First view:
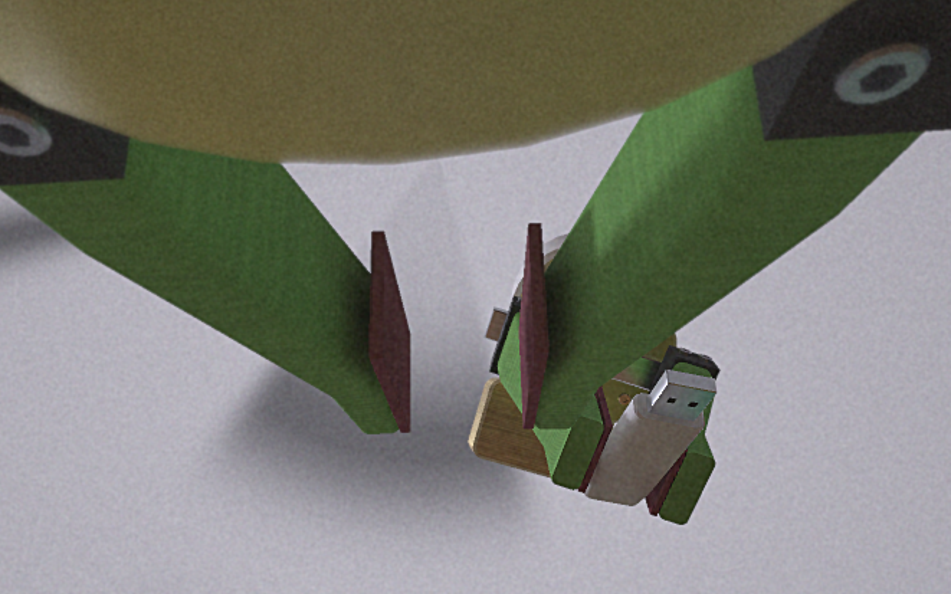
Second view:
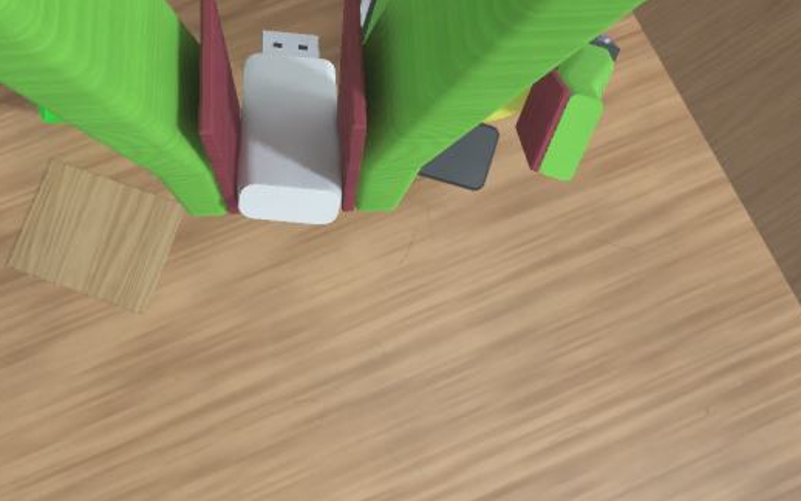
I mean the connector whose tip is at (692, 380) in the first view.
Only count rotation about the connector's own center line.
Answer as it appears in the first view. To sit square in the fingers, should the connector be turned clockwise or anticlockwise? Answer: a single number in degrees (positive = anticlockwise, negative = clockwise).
-9
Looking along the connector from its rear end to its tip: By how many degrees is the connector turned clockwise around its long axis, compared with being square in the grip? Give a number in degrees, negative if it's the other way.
+9
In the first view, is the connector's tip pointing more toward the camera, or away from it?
toward
